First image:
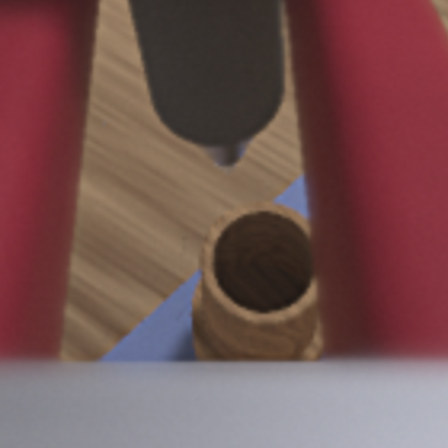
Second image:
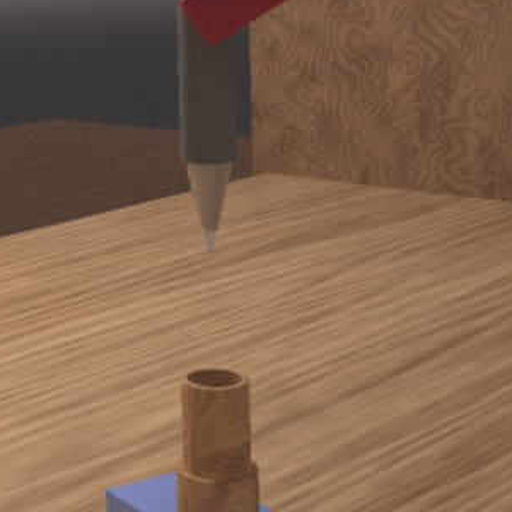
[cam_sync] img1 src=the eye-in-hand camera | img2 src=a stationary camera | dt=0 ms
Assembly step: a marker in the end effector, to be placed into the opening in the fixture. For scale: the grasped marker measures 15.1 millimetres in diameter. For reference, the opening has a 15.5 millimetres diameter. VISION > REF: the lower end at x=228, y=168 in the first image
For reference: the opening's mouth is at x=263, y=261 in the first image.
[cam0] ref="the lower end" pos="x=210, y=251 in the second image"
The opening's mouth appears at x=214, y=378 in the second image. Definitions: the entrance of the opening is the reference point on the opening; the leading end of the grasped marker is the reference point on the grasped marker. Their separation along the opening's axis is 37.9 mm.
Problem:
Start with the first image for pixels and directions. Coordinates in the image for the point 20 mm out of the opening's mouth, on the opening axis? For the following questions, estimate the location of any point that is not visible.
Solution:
x=266, y=215
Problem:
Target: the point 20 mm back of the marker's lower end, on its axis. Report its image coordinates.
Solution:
x=220, y=106
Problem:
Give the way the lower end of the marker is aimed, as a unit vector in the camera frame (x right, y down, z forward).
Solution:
[0.07, 0.50, 0.87]
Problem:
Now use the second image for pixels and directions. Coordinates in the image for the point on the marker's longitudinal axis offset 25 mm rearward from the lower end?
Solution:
x=208, y=163
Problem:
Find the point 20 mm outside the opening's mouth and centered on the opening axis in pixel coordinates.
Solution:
x=213, y=309
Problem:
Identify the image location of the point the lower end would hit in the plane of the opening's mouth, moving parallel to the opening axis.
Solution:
x=213, y=384
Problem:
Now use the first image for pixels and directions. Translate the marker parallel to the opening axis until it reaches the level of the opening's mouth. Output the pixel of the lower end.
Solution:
x=228, y=262
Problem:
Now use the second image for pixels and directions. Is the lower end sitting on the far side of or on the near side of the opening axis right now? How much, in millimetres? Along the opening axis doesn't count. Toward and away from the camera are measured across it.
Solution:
near side, 5.3 mm
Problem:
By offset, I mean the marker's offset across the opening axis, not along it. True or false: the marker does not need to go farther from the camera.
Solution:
False
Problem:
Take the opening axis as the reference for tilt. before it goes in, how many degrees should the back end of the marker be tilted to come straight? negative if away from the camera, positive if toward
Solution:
-3°
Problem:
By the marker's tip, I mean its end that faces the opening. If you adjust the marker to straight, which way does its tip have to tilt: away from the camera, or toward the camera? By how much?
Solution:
Toward the camera, 3 degrees
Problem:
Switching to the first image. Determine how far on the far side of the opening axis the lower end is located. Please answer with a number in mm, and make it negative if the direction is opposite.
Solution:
-0.3
